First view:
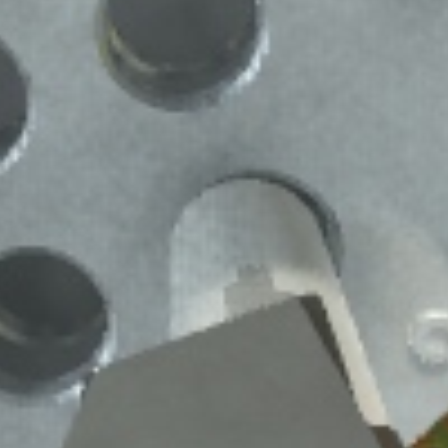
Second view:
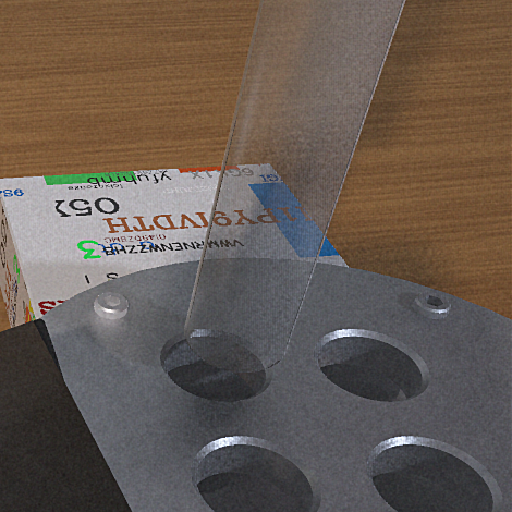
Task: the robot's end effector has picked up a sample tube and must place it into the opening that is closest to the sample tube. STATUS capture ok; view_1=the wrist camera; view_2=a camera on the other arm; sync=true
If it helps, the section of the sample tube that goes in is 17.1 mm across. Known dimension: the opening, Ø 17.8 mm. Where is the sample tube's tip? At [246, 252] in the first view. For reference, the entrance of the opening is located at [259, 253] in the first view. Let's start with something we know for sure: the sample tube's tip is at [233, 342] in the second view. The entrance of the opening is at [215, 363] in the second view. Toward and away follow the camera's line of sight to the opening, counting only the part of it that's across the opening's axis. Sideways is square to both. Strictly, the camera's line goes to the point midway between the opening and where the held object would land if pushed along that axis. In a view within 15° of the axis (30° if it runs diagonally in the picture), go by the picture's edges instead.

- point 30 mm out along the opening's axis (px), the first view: [274, 325]
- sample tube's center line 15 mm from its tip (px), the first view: [252, 287]
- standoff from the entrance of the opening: 6.8 mm
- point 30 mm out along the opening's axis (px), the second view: [255, 218]
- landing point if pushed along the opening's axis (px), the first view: [243, 238]
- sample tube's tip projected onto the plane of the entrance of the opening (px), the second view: [225, 372]
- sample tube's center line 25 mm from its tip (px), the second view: [269, 216]
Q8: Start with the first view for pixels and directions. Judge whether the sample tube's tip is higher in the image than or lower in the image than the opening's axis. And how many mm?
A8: 1.8 mm higher
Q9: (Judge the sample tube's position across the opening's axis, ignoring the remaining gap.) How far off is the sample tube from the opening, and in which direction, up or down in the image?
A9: 1.8 mm up
